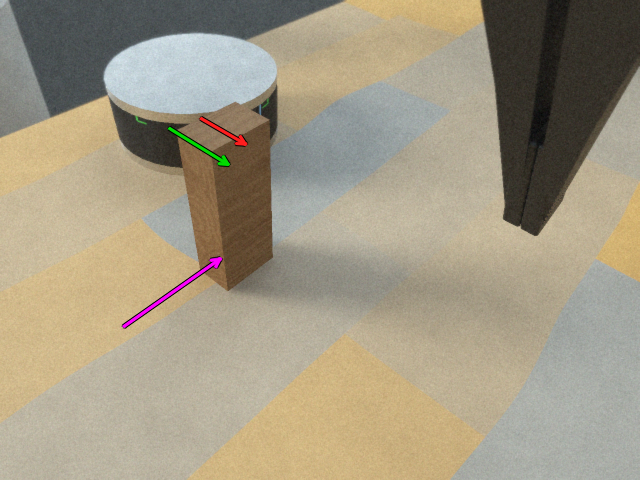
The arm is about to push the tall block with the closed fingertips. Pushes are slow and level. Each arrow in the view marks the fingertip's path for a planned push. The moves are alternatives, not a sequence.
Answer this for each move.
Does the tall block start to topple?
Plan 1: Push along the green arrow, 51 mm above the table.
Yes.
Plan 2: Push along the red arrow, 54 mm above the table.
Yes.
